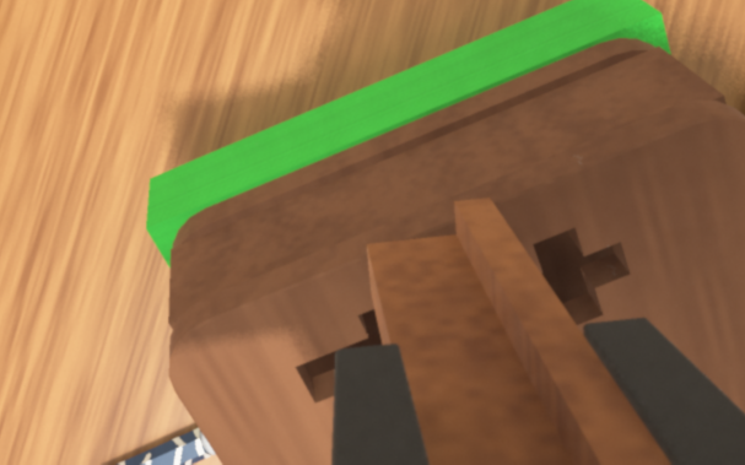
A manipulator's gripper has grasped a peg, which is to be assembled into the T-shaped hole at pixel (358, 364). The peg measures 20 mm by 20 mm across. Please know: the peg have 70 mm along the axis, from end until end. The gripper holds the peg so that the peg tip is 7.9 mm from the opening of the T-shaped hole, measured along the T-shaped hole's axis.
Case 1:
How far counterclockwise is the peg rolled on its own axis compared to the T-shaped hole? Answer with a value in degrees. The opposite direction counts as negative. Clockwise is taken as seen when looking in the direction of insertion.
-17.1
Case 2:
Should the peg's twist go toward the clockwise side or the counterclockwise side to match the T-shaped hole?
counterclockwise
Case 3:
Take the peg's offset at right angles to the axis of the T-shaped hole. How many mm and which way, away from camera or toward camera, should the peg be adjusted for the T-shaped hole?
24 mm away from the camera.
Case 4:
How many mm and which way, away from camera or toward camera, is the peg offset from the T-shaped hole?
24 mm toward the camera.
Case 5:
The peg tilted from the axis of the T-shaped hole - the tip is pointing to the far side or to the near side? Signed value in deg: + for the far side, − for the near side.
12.9
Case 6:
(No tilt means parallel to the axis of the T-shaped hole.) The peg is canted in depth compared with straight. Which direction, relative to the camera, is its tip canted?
Away from the camera
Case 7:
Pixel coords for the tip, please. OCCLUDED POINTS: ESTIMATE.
(429, 259)
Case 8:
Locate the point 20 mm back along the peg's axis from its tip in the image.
(453, 318)
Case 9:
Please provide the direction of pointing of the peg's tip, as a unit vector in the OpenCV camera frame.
[-0.01, -0.23, 0.97]
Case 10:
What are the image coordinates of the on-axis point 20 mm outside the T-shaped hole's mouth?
(380, 450)
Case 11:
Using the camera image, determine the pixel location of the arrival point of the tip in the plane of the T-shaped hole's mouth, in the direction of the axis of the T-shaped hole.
(418, 232)
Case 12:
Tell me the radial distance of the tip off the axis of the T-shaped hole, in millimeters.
30 mm
